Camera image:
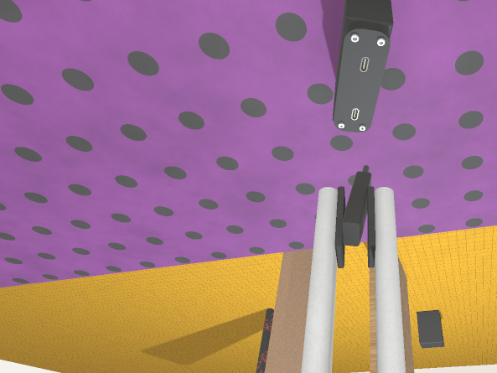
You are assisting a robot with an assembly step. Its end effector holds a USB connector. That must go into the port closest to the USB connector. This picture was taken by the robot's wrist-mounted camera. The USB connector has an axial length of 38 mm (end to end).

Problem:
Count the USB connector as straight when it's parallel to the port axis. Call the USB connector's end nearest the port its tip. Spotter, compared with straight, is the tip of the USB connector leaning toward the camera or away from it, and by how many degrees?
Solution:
Away from the camera, 19°
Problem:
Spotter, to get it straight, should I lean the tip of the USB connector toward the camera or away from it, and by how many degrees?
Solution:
Toward the camera, 19°
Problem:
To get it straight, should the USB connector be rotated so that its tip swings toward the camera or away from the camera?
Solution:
Toward the camera
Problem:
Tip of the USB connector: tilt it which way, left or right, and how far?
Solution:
8° to the left
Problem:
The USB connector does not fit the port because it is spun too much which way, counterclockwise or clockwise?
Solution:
counterclockwise
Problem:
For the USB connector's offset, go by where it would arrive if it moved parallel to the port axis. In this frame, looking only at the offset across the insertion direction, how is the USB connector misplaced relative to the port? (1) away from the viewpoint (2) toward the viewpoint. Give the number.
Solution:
2
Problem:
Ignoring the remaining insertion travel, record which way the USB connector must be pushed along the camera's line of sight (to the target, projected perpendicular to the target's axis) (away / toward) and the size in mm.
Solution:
Away, 2.3 mm
